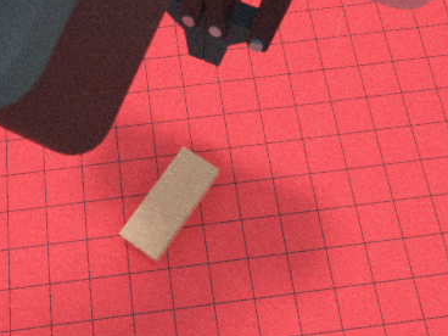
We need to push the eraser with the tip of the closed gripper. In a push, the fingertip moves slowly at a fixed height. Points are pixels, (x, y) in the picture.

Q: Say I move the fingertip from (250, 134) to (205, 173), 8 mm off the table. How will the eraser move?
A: It slides along with almost no turn.
